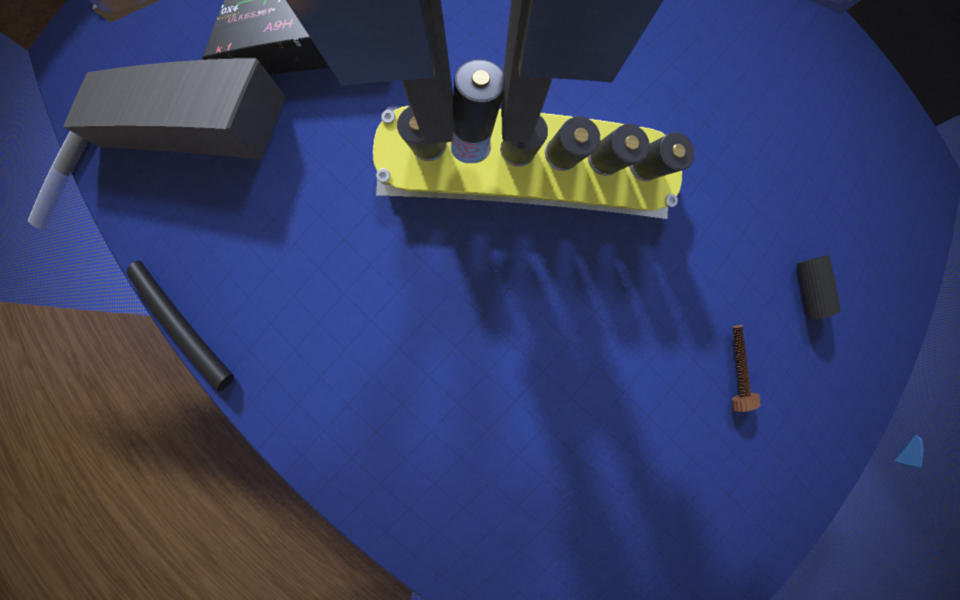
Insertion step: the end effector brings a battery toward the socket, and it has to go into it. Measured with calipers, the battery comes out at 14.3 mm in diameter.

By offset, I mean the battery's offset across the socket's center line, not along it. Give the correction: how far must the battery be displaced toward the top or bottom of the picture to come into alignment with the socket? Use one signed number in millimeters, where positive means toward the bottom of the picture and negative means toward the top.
-2.8 mm

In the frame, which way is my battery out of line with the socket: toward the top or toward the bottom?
bottom

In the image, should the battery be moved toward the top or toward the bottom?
Top

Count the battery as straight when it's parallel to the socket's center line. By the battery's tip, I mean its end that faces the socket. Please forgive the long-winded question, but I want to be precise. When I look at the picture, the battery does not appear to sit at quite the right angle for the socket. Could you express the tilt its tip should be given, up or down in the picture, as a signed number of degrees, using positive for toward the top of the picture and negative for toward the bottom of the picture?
+10.5°

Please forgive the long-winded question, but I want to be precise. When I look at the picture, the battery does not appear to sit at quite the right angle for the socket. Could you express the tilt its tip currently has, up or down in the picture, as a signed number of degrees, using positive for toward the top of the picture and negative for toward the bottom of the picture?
-10.5°

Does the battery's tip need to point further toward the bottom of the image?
No

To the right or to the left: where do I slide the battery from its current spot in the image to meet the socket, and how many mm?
To the right, 1.5 mm

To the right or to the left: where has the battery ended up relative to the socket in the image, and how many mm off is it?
To the left, 1.5 mm

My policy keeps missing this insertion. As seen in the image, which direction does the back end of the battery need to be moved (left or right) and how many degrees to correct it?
Left, 4.8 degrees

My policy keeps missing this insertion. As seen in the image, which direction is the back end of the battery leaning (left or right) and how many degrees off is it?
Right, 4.8 degrees

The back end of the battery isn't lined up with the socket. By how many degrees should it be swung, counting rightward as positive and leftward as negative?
-4.8°
